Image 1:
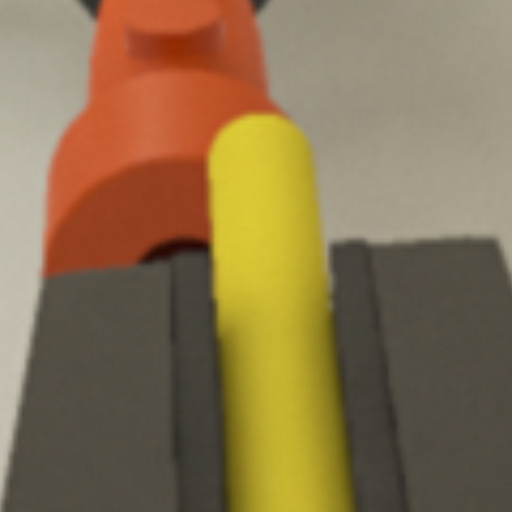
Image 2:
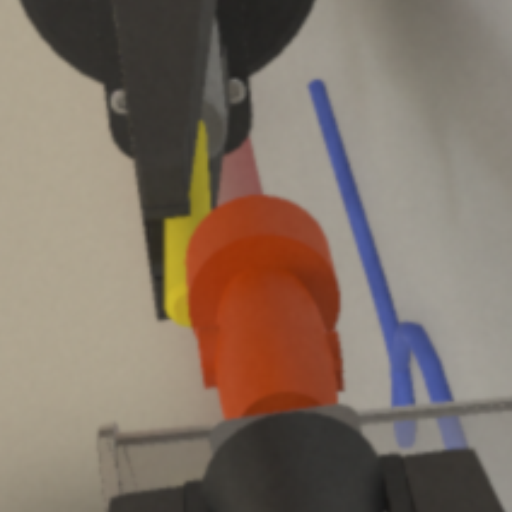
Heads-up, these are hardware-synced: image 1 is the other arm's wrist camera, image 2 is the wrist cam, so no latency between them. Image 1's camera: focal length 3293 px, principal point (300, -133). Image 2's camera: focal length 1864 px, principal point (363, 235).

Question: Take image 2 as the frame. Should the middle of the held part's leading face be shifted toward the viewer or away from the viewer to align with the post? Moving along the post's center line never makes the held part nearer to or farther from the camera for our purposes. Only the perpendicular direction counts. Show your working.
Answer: Image 2: leading end at (257, 261), post at (191, 308)
Image 1: leading end at (184, 286), post at (260, 153)
Let g be the gap along the axis, d the offset away from image 2's camera, and s the offset to the right in image 2
s ≈ 8.4 mm
In image 2 it looks -5.3 mm out along the axis: 0.41 g + 0.91 d - 0.04 s = -5.3
In image 1 it looks -5.3 mm across the axis (right is positive): 1.0 d + 0.03 s = -5.3
Solving: g = 0.2 mm, d = -5.6 mm
Final answer: Away
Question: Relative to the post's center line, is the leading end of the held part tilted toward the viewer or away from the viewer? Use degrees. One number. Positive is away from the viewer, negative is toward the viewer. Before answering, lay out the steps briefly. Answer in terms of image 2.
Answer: If it were straight, the held part would be seen about 23° from end-on
It's seen about 23° from end-on
Its tail end leans 23 - 23 = 0°
Final answer: 0
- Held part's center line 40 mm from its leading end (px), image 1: (176, 25)
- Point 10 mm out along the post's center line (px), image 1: (254, 82)
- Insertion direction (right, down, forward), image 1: [0.05, 0.36, -0.93]
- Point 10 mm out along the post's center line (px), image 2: (192, 343)
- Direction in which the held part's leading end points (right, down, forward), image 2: [-0.11, -0.38, 0.92]
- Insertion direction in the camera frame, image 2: [-0.10, -0.38, 0.92]
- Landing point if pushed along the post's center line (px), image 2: (257, 260)
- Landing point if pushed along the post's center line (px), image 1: (184, 288)
